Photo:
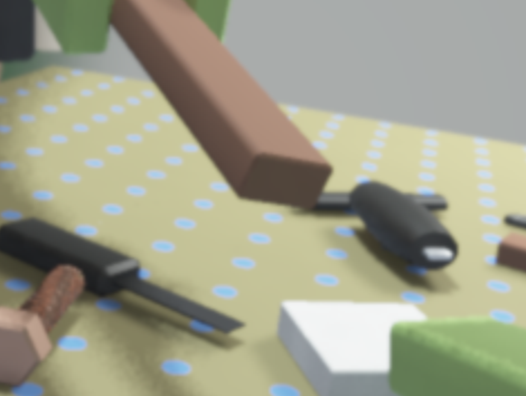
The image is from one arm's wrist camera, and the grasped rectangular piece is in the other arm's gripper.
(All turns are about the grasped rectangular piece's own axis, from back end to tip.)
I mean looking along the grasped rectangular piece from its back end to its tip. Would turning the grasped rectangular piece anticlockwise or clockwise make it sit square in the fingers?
Clockwise
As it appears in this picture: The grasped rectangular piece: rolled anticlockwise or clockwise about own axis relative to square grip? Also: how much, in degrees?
Clockwise, 16°
